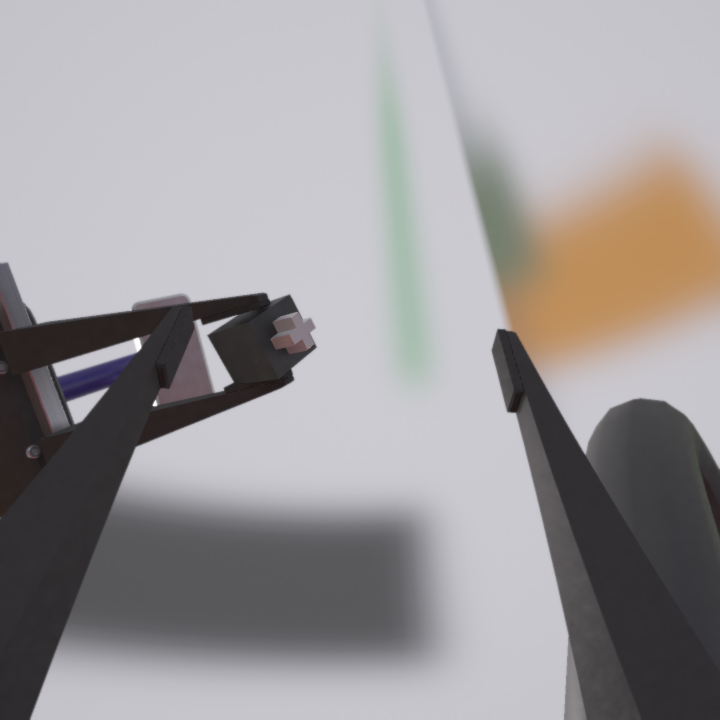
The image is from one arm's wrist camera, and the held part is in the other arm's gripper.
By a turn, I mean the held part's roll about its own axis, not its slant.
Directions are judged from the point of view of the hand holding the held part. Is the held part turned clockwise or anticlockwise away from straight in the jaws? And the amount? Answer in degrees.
clockwise, 12.9°
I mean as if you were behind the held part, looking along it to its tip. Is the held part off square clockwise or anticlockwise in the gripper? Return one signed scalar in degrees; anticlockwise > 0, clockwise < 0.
-12.9
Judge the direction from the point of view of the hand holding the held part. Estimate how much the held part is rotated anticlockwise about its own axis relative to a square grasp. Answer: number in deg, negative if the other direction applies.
-12.9
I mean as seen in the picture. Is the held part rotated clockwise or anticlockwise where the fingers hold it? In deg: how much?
anticlockwise, 12.9°
